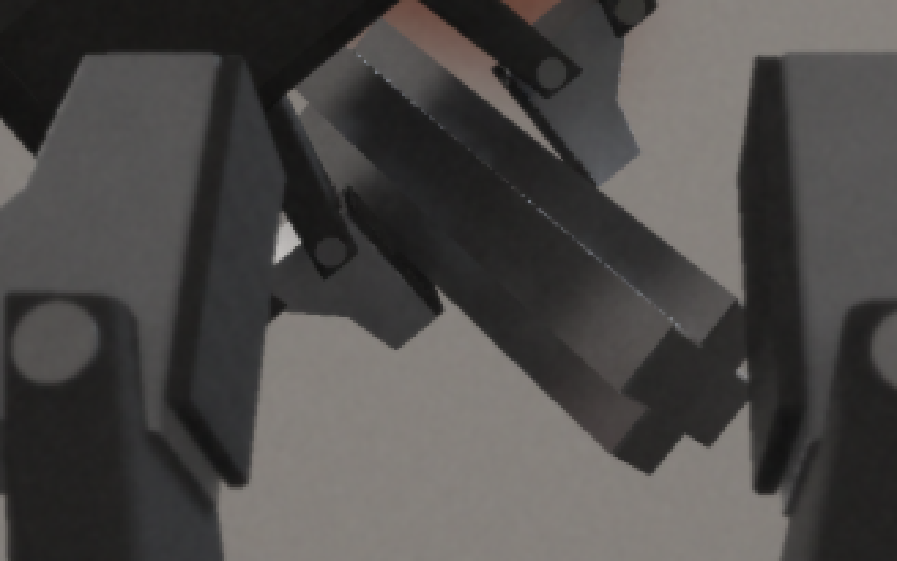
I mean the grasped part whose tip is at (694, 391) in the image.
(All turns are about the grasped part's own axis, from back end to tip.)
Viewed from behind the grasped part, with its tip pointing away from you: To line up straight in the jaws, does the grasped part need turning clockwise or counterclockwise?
counterclockwise
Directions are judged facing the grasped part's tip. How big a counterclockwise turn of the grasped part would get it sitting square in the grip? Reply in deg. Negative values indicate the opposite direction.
-7
